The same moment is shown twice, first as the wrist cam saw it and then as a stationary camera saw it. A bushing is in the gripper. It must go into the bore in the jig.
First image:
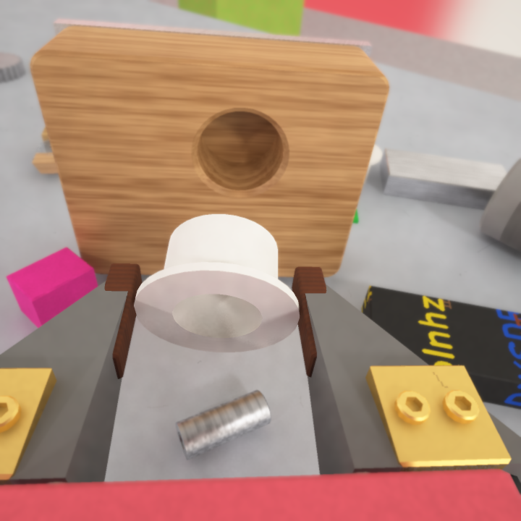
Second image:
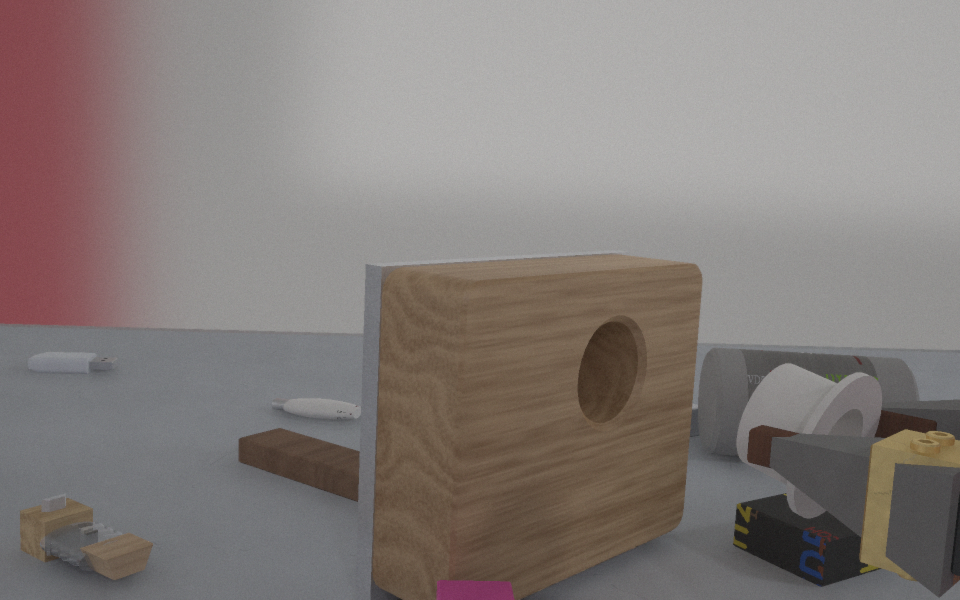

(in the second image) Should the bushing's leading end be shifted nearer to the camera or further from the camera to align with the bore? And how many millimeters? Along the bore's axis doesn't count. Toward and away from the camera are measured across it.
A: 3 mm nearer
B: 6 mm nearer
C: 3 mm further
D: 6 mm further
D
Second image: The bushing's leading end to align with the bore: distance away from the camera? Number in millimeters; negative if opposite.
6
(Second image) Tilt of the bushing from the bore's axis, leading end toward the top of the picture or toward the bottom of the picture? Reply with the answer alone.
up
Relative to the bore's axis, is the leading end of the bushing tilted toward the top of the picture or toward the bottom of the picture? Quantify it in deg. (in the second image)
up, 12 degrees
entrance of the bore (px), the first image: [240, 156]
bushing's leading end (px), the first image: [223, 251]
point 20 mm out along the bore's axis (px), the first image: [242, 186]
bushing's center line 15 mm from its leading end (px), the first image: [219, 301]
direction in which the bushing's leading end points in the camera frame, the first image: [0.02, -0.80, 0.60]
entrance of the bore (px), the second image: [613, 373]
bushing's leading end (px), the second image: [770, 414]
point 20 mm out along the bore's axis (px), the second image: [672, 386]
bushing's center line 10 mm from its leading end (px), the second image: [804, 431]
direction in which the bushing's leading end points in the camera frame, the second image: [-0.66, -0.34, 0.67]
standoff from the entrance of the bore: 52 mm
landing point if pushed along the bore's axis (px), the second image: [602, 375]
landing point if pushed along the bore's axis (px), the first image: [224, 155]
